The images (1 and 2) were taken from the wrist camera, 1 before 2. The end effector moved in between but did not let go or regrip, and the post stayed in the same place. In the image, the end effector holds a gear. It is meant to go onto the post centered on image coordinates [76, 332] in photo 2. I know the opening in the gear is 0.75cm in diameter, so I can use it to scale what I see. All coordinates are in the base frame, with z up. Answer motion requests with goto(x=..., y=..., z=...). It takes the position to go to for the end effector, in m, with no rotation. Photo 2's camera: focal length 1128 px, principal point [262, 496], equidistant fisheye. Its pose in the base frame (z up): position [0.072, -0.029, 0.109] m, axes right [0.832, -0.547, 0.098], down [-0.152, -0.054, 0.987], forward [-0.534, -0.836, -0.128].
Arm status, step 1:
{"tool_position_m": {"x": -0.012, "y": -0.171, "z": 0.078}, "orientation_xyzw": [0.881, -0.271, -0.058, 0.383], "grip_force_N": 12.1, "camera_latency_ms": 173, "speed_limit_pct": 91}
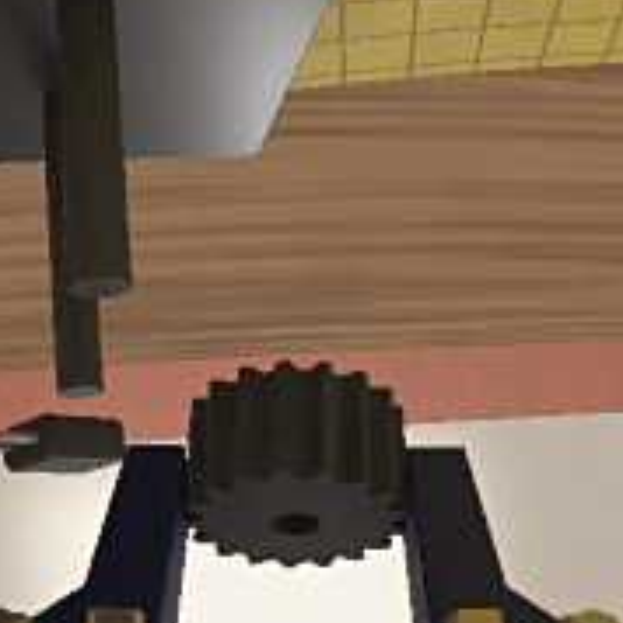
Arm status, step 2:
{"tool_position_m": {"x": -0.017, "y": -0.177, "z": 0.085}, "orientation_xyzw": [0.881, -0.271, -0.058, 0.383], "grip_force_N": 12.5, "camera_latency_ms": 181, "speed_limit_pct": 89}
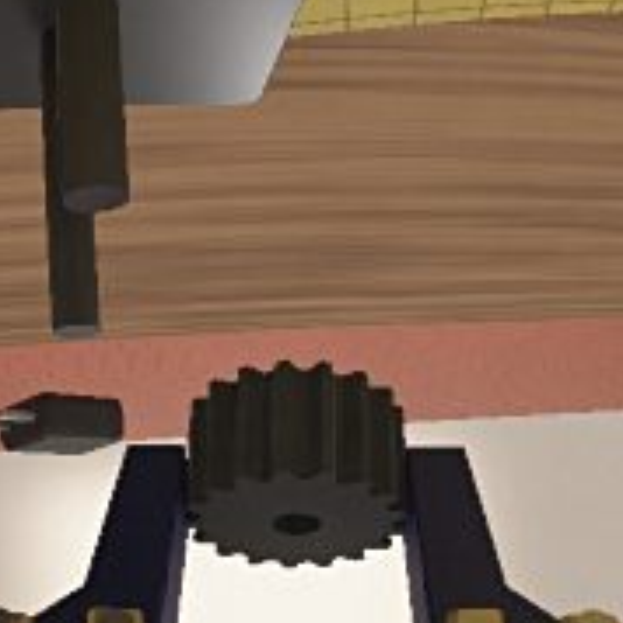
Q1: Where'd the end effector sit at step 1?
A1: {"x": -0.012, "y": -0.171, "z": 0.078}

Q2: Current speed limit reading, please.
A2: 89%

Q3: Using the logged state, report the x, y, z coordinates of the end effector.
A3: {"x": -0.017, "y": -0.177, "z": 0.085}
